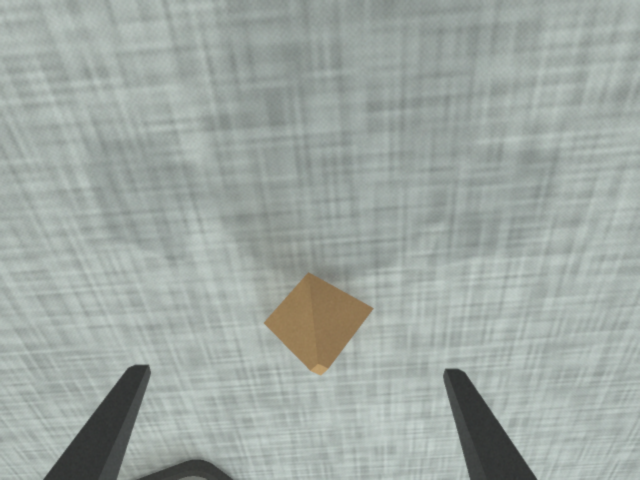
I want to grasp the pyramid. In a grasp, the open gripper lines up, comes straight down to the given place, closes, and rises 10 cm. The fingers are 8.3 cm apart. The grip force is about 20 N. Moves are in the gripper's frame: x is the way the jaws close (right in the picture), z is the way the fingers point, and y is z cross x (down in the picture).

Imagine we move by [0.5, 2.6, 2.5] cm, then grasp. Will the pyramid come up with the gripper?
No.

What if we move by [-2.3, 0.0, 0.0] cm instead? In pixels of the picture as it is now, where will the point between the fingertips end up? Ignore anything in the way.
[218, 369]
